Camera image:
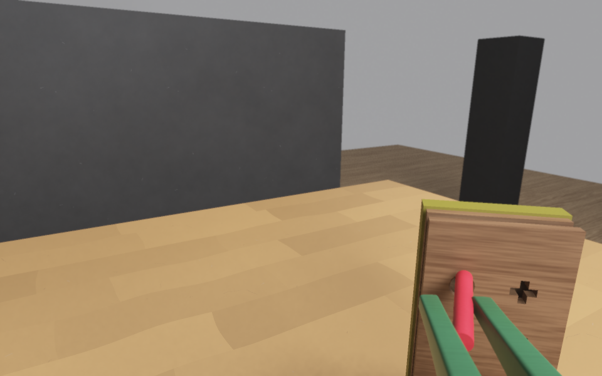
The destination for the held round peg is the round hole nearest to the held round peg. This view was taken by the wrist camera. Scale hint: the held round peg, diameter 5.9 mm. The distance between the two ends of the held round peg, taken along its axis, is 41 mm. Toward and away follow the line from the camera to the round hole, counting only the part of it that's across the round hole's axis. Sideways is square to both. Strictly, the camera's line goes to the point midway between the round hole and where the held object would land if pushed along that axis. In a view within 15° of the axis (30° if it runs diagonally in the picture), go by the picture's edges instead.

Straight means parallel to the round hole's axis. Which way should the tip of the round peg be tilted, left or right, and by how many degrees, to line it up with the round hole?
Left, 9 degrees
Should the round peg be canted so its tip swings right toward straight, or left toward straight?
Left
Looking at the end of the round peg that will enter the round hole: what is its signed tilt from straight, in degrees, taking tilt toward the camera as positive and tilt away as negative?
-4°
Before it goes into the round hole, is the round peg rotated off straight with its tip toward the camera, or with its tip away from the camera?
It's rotated with its tip away from the camera.
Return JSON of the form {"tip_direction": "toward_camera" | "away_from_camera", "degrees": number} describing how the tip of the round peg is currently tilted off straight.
{"tip_direction": "away_from_camera", "degrees": 4}
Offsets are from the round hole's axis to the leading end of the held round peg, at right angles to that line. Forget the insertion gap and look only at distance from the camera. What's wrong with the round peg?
Too close to the camera.
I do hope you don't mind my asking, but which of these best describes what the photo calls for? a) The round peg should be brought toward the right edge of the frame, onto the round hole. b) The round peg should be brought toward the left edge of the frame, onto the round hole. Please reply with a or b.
b
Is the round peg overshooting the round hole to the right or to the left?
right
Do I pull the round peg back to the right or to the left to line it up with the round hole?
left
